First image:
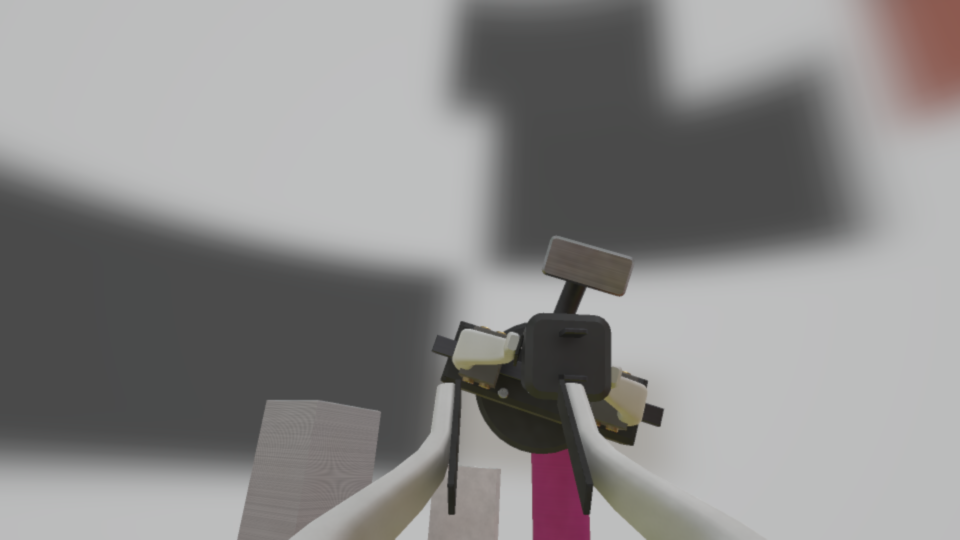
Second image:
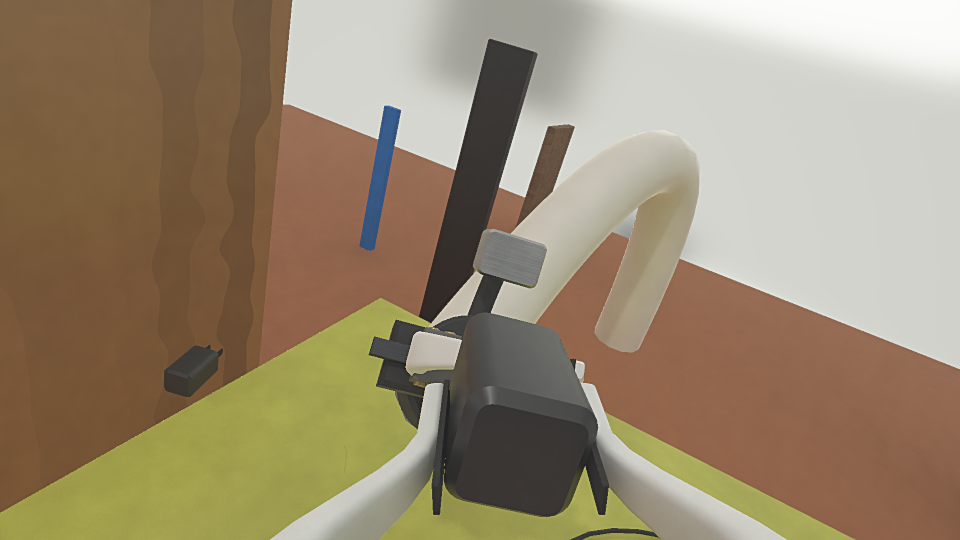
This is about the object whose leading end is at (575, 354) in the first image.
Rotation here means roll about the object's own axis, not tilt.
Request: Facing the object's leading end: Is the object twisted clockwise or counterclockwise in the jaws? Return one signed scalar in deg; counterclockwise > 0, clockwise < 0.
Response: 15
